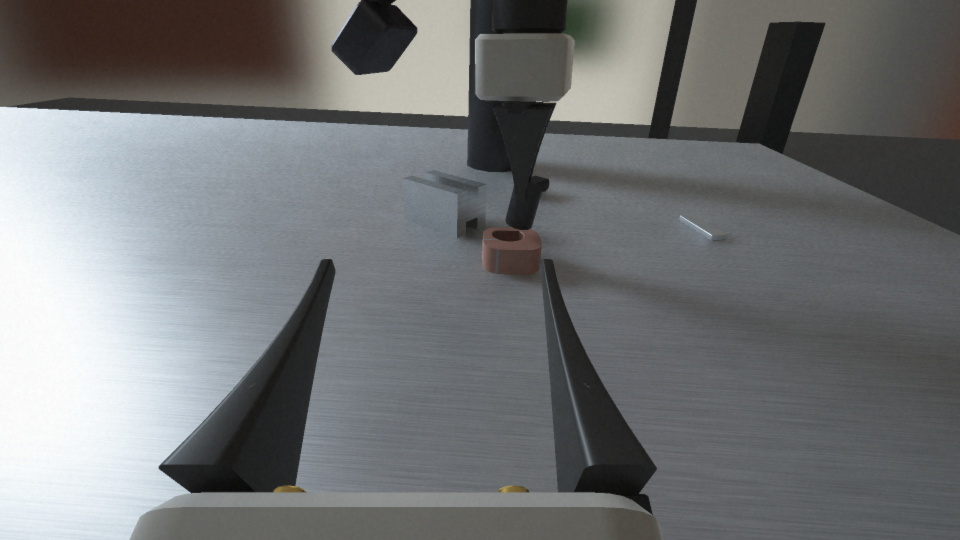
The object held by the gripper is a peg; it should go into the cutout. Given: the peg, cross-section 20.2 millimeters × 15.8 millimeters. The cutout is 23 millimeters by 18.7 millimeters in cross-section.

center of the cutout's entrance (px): (508, 234)
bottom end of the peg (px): (518, 222)
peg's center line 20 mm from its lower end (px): (525, 198)
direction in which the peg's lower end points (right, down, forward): [-0.19, 0.81, 0.55]
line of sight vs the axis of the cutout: 67 deg
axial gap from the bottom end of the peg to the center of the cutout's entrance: 9 mm
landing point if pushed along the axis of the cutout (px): (517, 233)
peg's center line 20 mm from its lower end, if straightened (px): (520, 196)
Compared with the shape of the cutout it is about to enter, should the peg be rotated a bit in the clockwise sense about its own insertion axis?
No
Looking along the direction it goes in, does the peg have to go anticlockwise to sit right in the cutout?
Yes
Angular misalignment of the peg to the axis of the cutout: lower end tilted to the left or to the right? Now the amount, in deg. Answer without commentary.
left, 10 deg
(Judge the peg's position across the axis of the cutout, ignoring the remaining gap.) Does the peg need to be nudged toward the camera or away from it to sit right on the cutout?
Toward it
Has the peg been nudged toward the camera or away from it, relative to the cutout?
Away from it
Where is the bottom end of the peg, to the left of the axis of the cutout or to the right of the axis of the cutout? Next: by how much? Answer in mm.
right, 7 mm
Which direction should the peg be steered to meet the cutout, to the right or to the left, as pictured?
It should be steered to the left.
